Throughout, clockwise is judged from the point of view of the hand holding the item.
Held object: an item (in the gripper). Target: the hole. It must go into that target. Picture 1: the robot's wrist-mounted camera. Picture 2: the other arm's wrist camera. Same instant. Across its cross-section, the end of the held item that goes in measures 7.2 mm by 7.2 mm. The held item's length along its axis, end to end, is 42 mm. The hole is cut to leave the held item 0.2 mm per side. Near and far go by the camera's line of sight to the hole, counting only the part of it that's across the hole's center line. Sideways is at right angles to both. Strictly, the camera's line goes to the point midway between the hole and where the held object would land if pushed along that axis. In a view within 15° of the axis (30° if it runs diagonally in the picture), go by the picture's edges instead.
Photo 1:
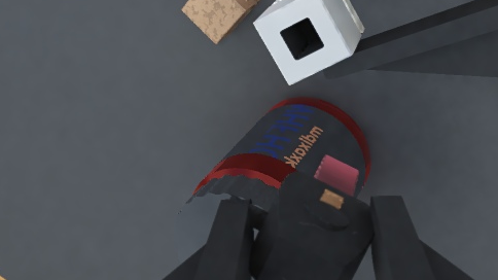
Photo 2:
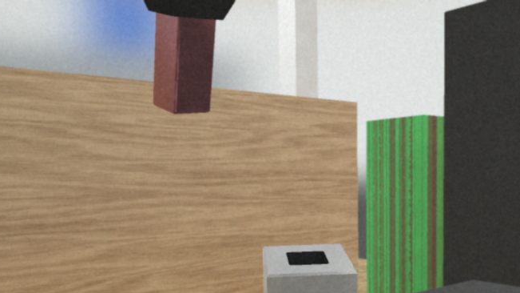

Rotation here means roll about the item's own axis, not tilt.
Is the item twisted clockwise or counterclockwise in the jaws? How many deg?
clockwise, 26°
